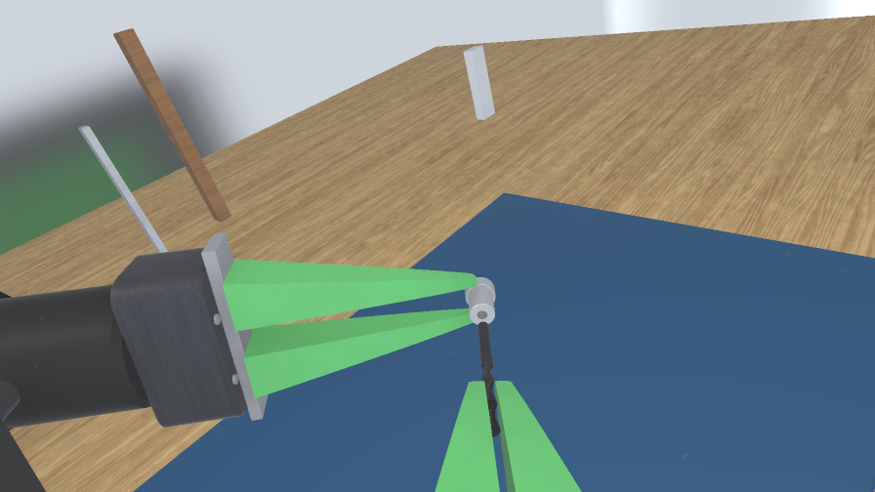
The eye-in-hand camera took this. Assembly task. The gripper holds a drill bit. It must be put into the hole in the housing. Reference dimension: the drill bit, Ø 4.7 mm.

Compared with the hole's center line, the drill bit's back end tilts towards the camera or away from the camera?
towards

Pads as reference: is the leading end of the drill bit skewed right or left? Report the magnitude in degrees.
0°

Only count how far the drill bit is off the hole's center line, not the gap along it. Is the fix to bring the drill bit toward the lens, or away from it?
Away from the lens, 14 mm.

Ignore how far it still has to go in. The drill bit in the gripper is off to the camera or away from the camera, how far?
To the camera, 14 mm.

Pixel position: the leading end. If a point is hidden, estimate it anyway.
[483, 325]

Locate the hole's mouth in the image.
[482, 315]

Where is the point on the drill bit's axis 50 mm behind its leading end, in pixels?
[491, 409]

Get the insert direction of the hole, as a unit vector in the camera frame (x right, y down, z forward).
[0.02, -0.44, 0.90]

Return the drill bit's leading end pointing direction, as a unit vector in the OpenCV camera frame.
[0.02, -0.41, 0.91]

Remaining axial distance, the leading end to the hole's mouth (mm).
29 mm

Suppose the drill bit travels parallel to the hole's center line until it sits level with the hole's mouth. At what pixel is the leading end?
[479, 290]
